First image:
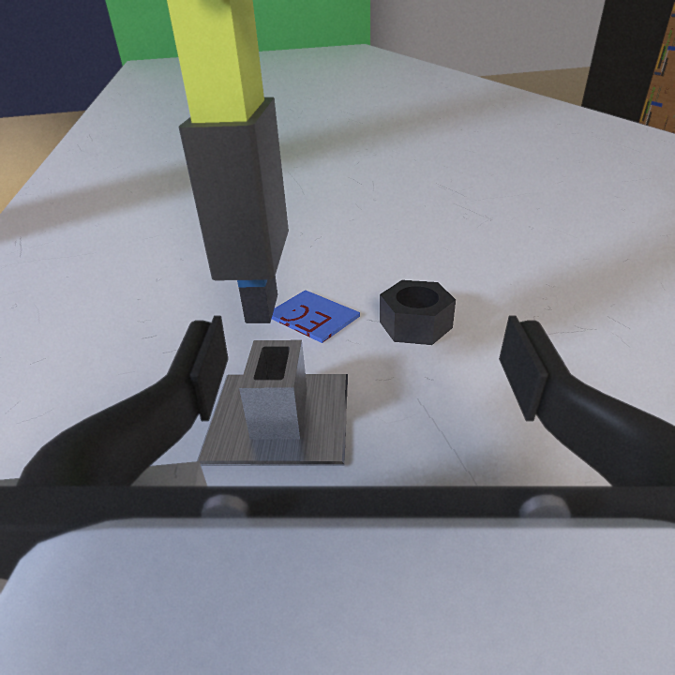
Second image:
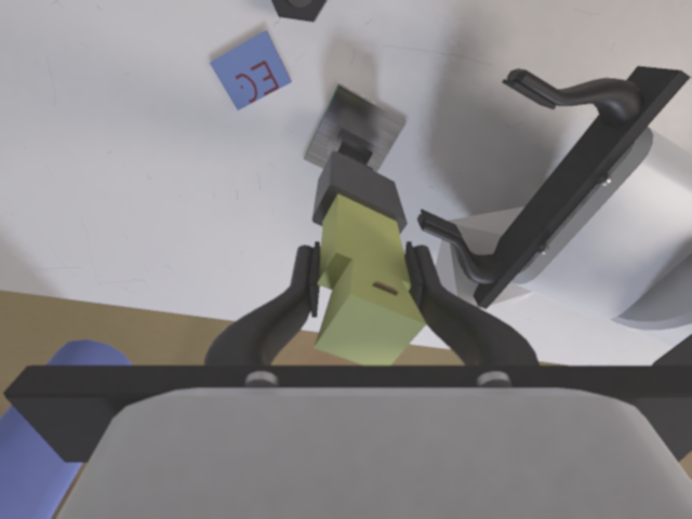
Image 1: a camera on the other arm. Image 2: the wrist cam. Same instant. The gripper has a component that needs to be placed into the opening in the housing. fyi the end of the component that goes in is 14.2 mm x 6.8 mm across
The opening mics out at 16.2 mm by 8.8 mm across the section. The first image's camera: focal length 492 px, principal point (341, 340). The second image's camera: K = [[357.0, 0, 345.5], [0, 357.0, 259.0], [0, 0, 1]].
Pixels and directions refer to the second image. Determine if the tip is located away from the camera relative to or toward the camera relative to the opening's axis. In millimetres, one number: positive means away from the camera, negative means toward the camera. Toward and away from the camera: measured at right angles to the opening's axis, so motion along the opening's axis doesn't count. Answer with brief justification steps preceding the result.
The second image: tip at (355, 167), opening at (354, 153)
The first image: tip at (262, 309), opening at (272, 362)
Let g be the gap along the axis, d the offset away from the second image's camera, and s the offset to the right in the second image
s ≈ -0.3 mm
In the second image it looks 6.1 mm out along the axis: 0.31 g + 0.95 d = 6.1
In the first image it looks 14.9 mm out along the axis: 0.79 g - 0.2 d - 0.58 s = 14.9
Solving: g = 18.7 mm, d = 0.3 mm
Answer: 0.3
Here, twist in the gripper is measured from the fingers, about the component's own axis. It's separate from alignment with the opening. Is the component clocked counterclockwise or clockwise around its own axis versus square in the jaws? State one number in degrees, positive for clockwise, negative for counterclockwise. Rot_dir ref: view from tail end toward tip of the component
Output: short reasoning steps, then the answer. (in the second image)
Across its tip, its midline runs from (342, 160) to (368, 173)
Square in the fingers, that would run from (340, 167) to (370, 167)
So it's rolled about 27° clockwise
Answer: 27
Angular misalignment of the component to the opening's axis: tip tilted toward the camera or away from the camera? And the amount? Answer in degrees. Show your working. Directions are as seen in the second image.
Tip at (355, 167)
50 mm back along its center line: (359, 220)
If it were straight, that would be at (359, 220)
The difference has a component of 0.1 px away from the camera
At about 2.65 px/mm, that's 0.1 / 2.65 = 0.0 mm
Its tail end leans asin(0.0 / 50) = 0° that way
Answer: 0 degrees
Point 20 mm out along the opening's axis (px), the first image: (263, 305)
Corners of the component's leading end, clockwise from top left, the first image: (255, 297), (277, 297), (270, 323), (246, 323)
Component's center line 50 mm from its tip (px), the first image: (231, 115)
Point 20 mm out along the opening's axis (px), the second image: (356, 167)
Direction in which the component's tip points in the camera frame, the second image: [-0.01, -0.57, 0.82]
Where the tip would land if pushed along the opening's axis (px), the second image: (354, 153)
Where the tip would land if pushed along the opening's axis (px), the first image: (270, 362)
